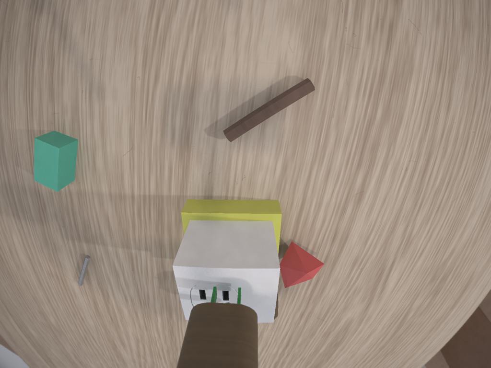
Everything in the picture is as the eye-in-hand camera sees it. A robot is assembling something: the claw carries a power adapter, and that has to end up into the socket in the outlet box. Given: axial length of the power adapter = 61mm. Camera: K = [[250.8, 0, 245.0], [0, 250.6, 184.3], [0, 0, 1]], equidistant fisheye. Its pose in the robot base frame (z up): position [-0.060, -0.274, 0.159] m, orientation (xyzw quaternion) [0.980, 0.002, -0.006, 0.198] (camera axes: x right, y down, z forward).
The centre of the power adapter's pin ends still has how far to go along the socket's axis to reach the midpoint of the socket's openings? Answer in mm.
3 mm
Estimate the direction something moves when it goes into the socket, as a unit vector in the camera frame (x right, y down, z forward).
[0.01, -0.39, 0.92]
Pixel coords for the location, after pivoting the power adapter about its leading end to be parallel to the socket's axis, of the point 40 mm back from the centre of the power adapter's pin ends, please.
[222, 363]
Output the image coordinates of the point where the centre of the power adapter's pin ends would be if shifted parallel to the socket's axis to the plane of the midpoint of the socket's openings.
[228, 294]
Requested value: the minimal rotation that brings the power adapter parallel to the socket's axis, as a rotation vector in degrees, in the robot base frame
[2, 1, 0]
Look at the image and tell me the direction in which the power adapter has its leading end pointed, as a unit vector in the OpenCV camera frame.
[0.03, -0.35, 0.94]
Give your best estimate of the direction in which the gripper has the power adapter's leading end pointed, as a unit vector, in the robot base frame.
[0.02, -0.04, -1.00]
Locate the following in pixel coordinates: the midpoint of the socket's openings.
[214, 301]
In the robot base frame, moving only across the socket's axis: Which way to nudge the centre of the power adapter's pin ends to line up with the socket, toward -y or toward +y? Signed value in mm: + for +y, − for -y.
-7
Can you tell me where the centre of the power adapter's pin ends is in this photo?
[228, 297]
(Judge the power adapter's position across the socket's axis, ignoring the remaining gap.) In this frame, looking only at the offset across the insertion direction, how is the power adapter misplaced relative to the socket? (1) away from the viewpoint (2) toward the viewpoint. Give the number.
2
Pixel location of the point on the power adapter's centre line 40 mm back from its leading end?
[220, 361]
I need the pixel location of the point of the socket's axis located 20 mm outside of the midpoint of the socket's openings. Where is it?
[210, 329]
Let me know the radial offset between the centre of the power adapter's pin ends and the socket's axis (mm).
10 mm
